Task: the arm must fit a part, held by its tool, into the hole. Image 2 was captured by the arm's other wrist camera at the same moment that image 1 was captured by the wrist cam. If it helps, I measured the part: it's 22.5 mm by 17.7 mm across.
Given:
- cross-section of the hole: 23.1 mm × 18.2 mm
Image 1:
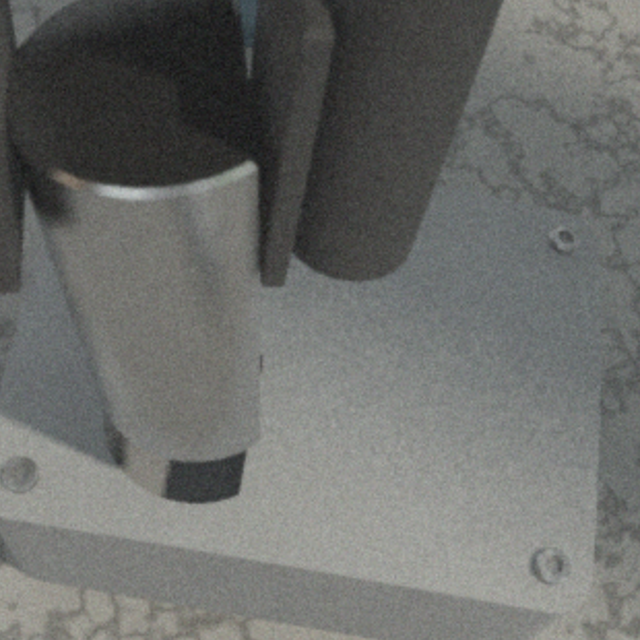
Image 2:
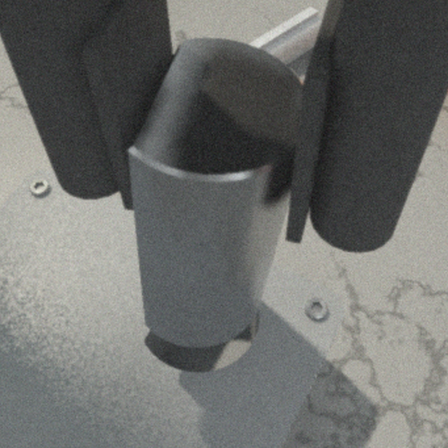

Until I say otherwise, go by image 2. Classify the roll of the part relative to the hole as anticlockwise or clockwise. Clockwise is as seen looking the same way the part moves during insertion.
anticlockwise
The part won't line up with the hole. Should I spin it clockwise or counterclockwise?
Spin it 12.5° clockwise.
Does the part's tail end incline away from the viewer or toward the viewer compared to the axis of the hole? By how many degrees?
toward, 0.8 degrees
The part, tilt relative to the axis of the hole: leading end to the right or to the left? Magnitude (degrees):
left, 2.7 degrees
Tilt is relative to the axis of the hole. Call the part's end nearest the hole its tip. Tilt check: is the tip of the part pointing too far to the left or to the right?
left
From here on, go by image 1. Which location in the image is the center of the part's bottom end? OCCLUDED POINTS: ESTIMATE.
x=196, y=369
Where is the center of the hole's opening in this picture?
x=197, y=414
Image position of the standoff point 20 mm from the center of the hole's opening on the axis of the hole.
x=194, y=332
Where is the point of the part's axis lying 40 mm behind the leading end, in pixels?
x=164, y=132
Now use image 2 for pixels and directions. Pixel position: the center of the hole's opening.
x=198, y=315
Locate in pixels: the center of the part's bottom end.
x=196, y=288
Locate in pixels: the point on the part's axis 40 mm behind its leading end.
x=208, y=137
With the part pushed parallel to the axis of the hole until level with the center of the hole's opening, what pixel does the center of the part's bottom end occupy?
x=197, y=316
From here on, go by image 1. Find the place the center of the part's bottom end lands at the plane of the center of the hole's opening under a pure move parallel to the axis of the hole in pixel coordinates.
x=197, y=412
